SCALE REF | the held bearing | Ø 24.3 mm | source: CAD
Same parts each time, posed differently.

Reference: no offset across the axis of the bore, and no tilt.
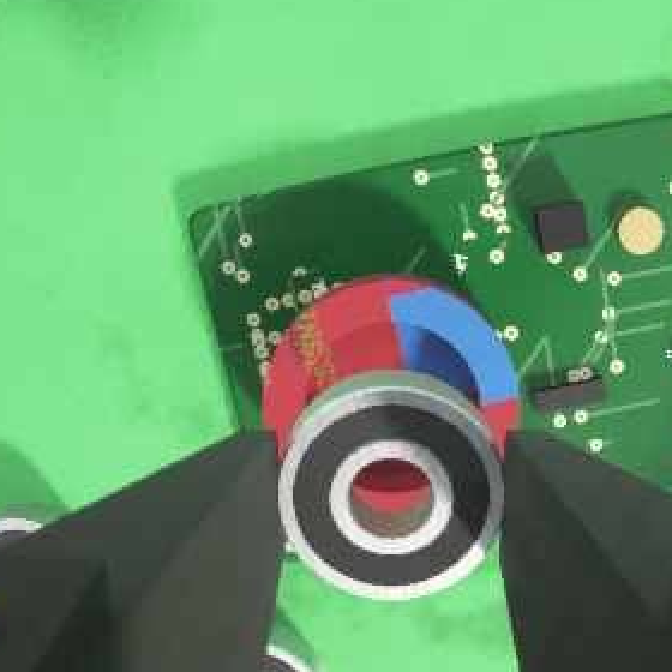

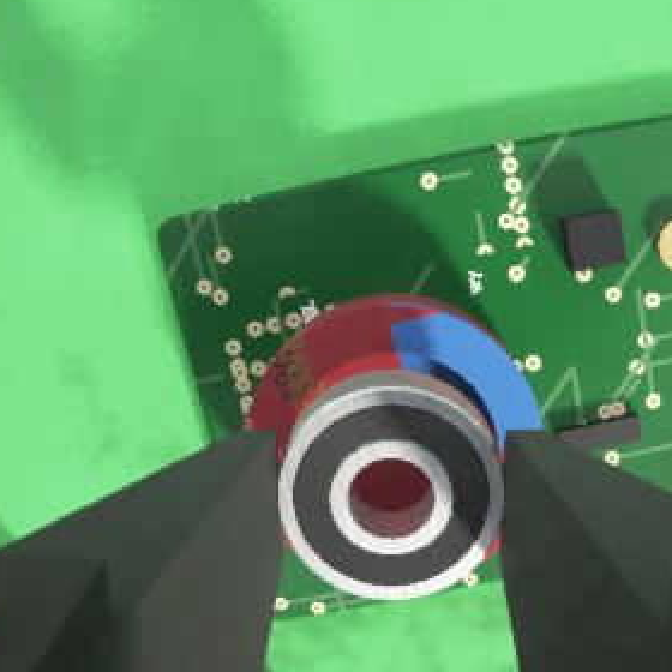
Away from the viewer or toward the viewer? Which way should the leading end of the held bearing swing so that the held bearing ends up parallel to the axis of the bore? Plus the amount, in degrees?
0 degrees

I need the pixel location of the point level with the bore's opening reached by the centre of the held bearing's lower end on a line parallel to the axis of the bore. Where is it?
[391, 454]

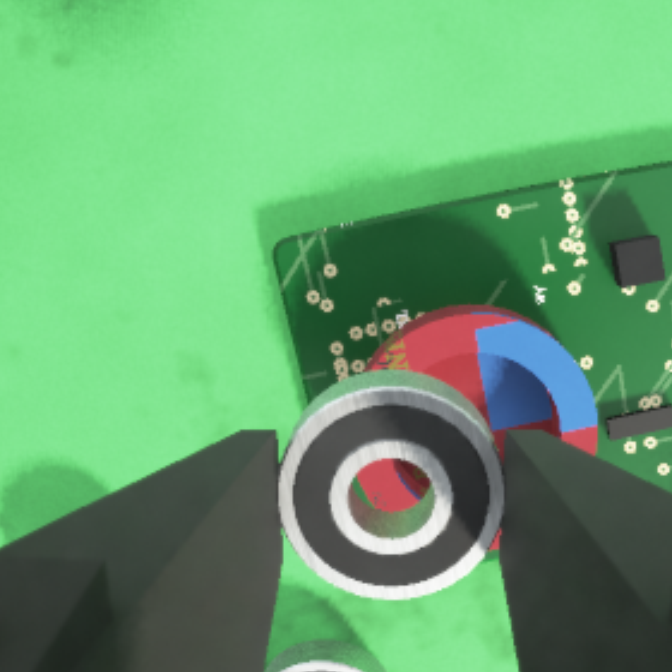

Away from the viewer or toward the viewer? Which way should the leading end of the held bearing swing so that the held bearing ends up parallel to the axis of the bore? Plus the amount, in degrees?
away, 1 degree

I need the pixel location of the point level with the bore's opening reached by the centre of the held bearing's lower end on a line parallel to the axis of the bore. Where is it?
[391, 407]

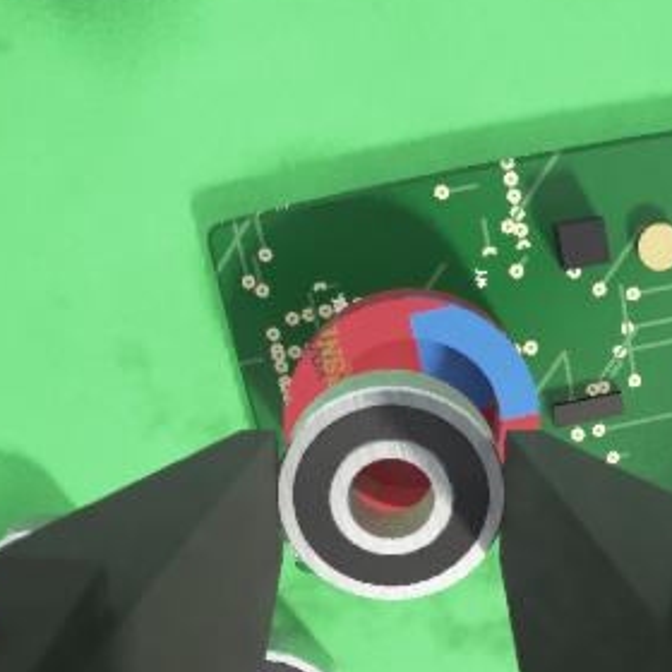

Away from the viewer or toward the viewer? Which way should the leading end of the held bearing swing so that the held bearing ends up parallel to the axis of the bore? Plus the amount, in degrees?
toward, 1 degree

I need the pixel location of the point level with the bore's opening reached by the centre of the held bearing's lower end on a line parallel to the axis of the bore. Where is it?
[391, 407]

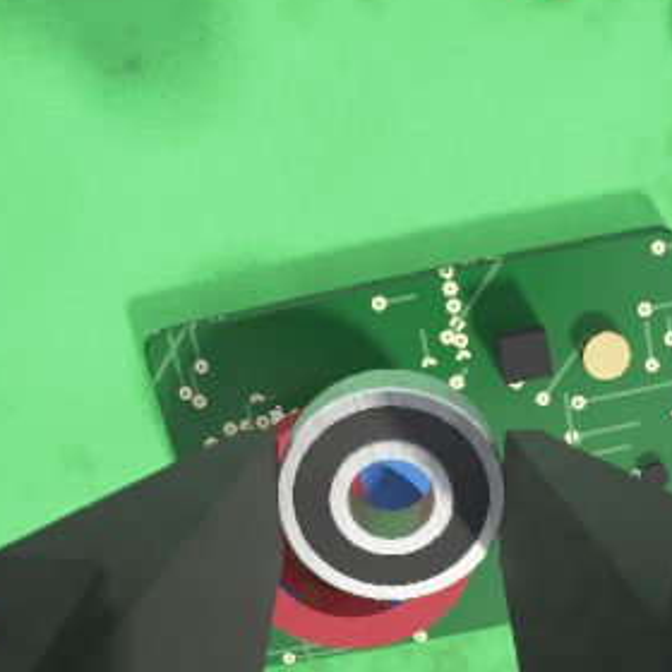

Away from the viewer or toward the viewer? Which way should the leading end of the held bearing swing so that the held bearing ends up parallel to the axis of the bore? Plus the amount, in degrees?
0 degrees

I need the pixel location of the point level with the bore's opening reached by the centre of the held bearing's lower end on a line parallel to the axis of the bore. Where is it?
[391, 420]

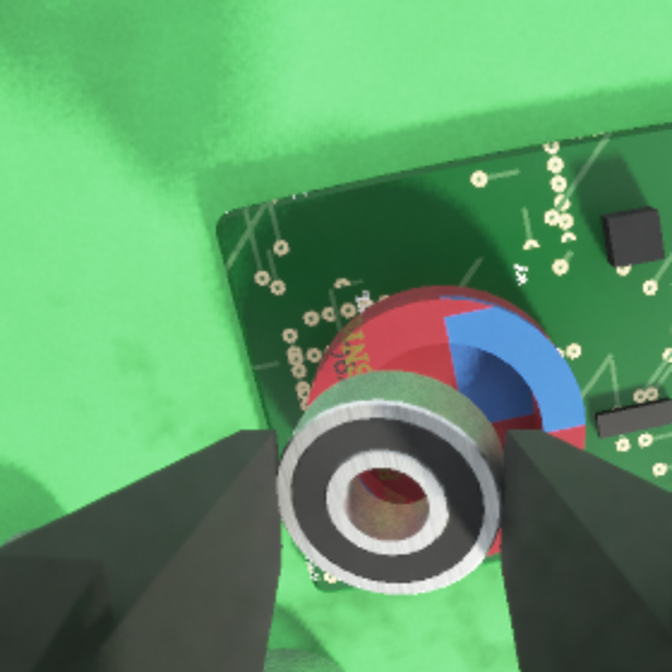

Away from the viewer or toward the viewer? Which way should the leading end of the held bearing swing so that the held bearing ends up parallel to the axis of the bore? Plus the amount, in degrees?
away, 7 degrees

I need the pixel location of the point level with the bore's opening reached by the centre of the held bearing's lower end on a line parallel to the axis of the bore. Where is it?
[396, 427]

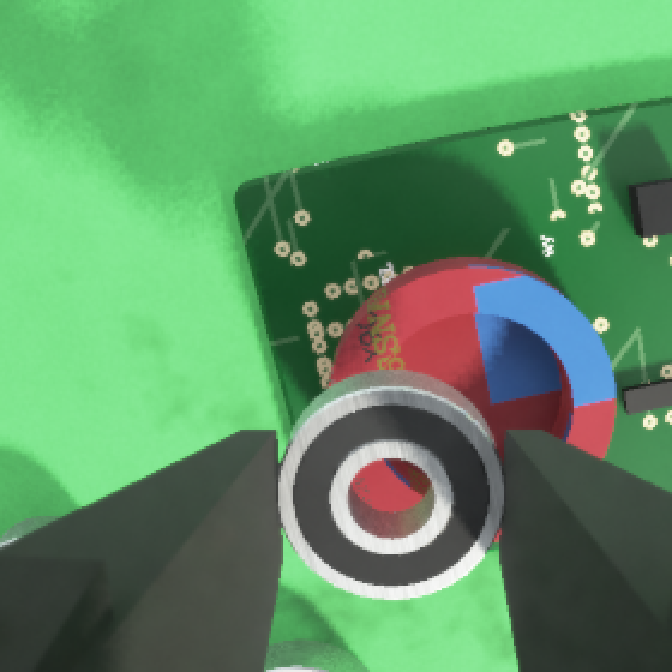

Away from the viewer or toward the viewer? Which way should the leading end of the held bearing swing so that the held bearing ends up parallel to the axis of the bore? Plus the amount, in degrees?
toward, 2 degrees

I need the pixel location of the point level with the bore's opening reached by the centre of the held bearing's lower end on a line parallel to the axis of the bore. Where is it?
[389, 441]

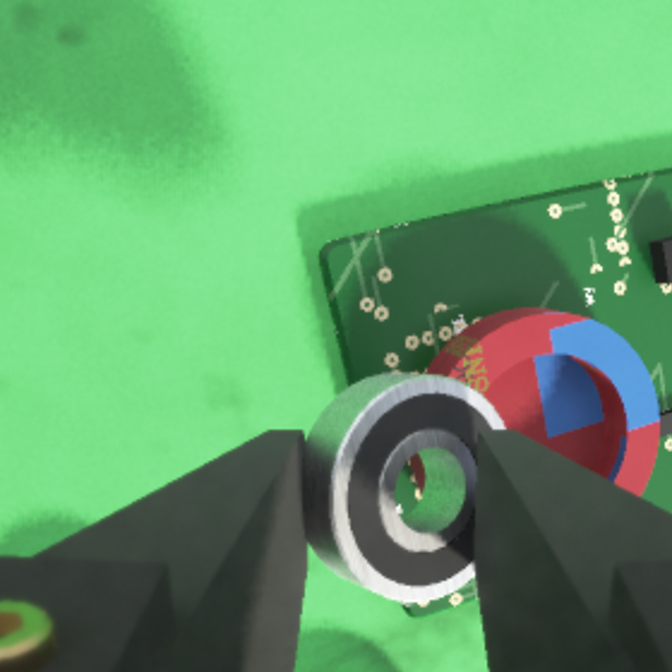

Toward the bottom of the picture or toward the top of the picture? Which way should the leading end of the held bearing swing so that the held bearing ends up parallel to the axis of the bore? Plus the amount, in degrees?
up, 6 degrees

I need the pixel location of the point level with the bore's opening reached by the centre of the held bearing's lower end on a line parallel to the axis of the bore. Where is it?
[360, 447]
